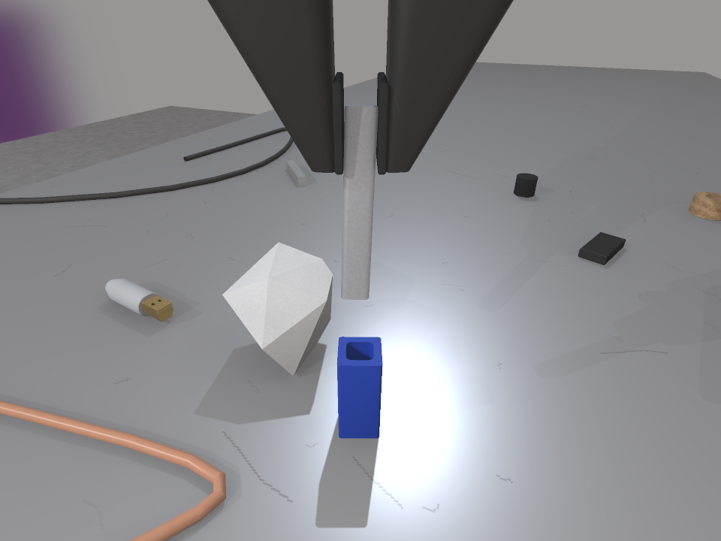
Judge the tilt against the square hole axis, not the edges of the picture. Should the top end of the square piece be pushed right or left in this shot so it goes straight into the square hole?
Left.

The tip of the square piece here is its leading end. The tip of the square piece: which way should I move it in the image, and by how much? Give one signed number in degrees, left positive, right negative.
-2°

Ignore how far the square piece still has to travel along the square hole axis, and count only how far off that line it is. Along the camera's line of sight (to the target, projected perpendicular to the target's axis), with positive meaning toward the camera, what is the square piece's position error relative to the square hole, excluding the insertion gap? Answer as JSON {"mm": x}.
{"mm": 3}

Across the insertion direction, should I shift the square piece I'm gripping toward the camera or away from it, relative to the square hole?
I should shift it away from the camera.

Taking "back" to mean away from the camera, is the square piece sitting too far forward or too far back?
too far forward

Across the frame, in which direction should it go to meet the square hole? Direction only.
right

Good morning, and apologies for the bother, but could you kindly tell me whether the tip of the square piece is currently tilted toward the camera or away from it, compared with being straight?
Toward

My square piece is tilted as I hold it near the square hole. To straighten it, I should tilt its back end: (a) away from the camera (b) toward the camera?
b

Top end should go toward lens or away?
toward
